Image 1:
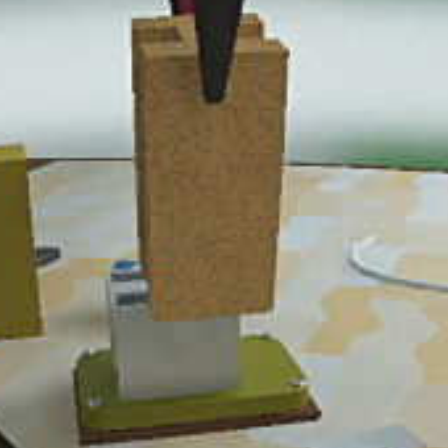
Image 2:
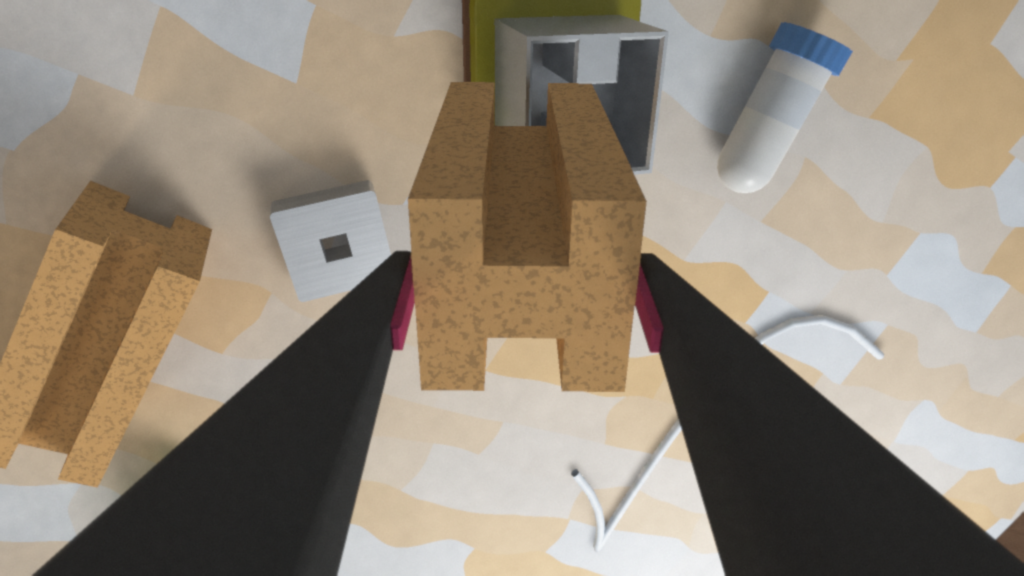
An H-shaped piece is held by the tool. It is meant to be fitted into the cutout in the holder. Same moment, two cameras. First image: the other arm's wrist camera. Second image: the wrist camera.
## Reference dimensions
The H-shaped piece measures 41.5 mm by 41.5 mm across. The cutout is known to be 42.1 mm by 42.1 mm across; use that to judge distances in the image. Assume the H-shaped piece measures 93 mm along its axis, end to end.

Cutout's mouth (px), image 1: (168, 283)
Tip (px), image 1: (202, 284)
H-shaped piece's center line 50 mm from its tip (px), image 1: (204, 157)
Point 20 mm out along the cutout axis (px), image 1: (165, 233)
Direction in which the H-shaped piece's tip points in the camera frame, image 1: [0.01, 0.79, 0.61]
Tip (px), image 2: (520, 151)
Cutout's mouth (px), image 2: (594, 110)
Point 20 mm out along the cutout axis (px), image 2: (619, 127)
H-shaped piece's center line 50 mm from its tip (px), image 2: (522, 214)
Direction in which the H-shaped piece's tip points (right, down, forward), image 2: [0.00, -0.49, 0.87]
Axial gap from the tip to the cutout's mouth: 7.3 mm
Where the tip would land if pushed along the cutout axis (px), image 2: (513, 144)
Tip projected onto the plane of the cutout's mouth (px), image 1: (203, 303)

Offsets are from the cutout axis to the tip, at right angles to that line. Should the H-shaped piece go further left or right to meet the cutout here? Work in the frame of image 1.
left

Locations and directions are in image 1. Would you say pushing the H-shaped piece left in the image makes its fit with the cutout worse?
No

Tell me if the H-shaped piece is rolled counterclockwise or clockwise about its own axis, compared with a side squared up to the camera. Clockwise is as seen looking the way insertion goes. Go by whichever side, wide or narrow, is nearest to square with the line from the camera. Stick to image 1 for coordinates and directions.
Counterclockwise

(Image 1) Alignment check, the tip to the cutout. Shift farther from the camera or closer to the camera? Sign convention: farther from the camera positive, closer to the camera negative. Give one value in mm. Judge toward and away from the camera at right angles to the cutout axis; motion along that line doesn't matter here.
25.3

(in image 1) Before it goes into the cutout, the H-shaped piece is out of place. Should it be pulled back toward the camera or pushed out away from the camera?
Pushed out

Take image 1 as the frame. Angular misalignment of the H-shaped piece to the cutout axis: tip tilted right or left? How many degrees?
Left, 1.8°

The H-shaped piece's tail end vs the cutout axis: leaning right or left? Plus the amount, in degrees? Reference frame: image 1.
Right, 1.8°

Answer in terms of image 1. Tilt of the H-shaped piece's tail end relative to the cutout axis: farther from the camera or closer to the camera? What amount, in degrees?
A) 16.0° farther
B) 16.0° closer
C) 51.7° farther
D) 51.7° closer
B

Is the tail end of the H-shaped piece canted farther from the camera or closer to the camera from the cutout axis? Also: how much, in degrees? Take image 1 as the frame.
Closer, 16.0°
